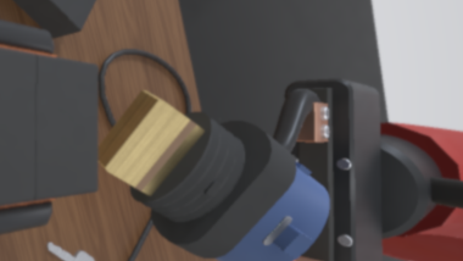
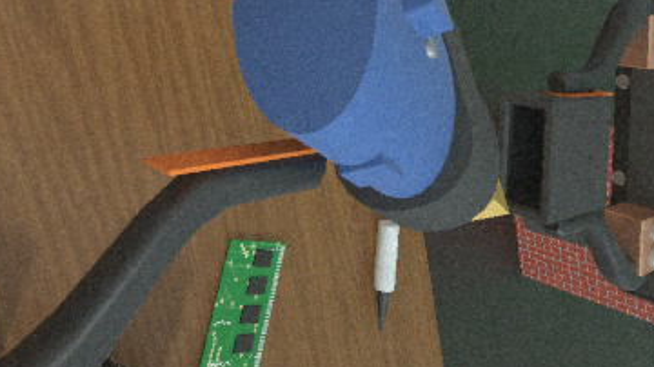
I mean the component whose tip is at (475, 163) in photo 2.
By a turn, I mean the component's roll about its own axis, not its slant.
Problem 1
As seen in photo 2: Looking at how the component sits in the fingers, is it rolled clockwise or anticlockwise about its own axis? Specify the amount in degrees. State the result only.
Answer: 25.6 degrees anticlockwise

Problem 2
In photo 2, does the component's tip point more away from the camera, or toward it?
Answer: Away

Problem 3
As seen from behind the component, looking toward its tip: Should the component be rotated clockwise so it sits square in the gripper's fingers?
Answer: Yes

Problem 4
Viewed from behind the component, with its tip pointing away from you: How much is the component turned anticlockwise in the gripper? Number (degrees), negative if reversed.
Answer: 25.6
